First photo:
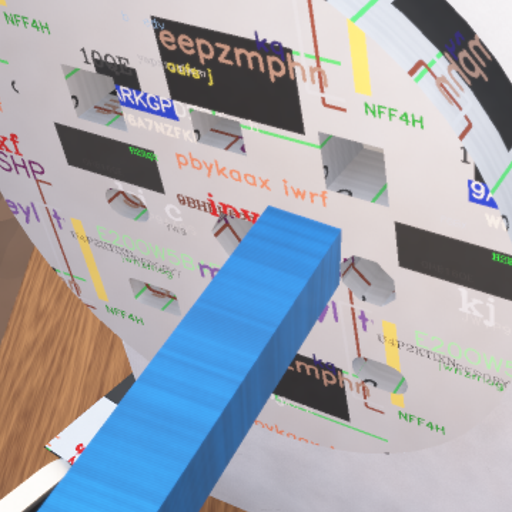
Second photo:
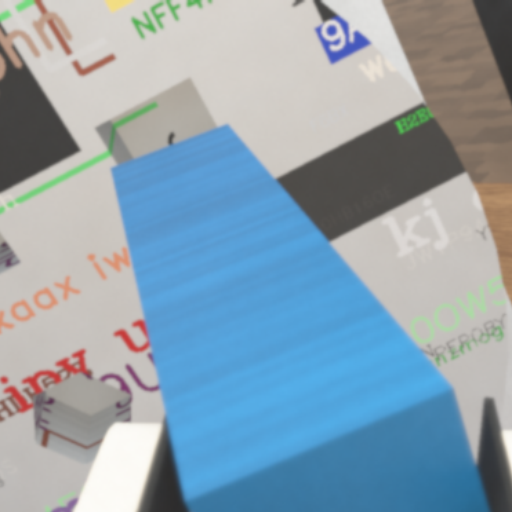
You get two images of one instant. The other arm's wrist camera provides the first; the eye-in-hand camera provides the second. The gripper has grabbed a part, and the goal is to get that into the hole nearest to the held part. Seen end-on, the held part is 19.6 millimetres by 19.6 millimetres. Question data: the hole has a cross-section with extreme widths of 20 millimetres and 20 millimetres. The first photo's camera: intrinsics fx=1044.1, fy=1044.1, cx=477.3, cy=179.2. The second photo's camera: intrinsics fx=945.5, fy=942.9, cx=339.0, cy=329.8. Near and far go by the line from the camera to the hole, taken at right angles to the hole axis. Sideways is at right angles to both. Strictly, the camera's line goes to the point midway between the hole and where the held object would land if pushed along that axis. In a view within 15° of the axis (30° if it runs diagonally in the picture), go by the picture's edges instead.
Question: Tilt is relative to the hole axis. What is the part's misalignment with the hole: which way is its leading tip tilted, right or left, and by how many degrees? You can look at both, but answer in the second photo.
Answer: Left, 5.6 degrees

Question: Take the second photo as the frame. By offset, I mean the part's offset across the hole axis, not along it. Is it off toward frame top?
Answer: No

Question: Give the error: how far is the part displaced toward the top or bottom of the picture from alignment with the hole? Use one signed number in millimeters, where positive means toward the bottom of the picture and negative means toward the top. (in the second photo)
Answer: +1 mm

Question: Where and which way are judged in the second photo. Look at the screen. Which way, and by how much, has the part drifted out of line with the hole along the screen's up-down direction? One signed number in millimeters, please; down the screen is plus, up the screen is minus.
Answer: +1 mm

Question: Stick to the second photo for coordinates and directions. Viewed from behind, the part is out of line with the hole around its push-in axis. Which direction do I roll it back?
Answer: Counterclockwise

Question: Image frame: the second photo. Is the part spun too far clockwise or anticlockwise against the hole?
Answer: clockwise

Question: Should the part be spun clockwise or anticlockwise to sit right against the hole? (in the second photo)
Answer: anticlockwise

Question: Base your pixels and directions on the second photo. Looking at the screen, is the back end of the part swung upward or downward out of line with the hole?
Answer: upward

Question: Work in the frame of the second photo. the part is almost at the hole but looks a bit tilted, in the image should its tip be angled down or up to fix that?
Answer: its tip should be angled up.

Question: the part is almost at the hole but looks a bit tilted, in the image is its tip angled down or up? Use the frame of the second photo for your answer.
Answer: its tip is angled down.

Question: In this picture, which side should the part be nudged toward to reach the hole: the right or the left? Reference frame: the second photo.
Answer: It should be nudged toward the left.

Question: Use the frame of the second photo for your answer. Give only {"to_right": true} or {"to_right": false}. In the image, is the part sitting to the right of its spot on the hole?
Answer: {"to_right": true}

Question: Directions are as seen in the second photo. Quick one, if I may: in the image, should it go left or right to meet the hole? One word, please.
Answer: left
